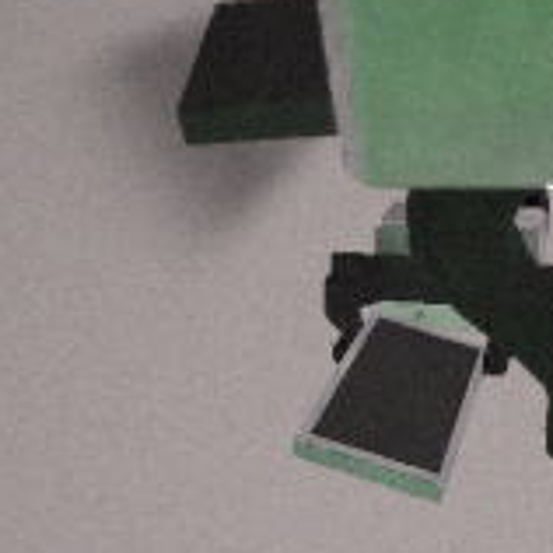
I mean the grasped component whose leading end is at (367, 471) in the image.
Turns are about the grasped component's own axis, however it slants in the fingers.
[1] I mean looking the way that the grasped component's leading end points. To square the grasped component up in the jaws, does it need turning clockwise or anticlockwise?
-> Clockwise
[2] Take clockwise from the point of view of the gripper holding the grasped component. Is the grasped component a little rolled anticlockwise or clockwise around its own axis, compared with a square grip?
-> Anticlockwise
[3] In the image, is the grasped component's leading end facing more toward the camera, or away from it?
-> Toward
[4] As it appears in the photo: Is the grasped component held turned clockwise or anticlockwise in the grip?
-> Clockwise
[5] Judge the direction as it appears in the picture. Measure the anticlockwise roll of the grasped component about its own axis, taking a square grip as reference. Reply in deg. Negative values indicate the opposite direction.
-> -15
